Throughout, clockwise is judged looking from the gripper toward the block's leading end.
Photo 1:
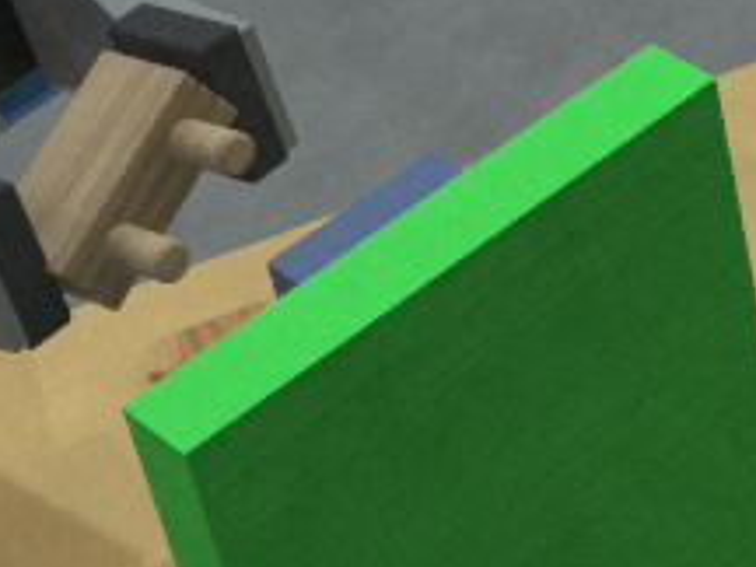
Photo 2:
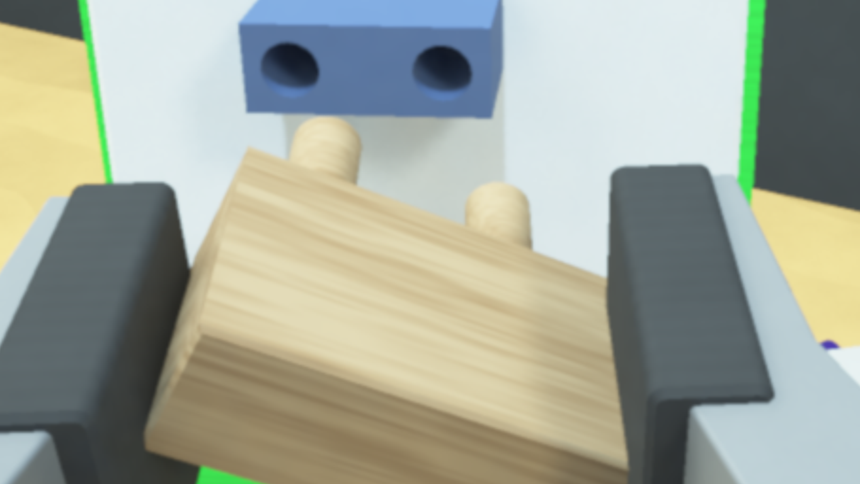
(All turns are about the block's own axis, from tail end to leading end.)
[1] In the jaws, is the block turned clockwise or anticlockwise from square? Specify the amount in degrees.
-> clockwise, 28 degrees
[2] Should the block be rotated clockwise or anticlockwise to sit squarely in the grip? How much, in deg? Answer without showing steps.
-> anticlockwise, 28 degrees
